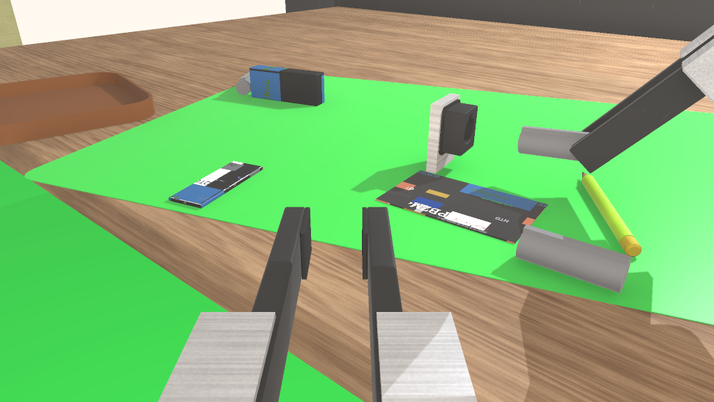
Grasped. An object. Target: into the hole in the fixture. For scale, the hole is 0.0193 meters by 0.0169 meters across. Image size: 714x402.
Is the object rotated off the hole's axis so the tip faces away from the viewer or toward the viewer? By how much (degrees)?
away, 6°

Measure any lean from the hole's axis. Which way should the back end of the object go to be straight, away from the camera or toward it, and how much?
Away from the camera, 6 degrees.

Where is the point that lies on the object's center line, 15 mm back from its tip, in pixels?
(546, 144)

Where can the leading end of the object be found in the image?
(522, 141)

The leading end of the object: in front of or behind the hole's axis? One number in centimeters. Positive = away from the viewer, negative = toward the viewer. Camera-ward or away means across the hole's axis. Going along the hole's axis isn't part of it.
+0.3

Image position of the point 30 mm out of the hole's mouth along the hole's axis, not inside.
(514, 139)

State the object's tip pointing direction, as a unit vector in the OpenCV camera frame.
[-0.80, -0.18, 0.58]

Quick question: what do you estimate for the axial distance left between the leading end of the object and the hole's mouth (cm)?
3.4 cm

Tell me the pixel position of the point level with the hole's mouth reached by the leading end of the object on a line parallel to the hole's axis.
(470, 132)

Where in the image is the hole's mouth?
(469, 130)
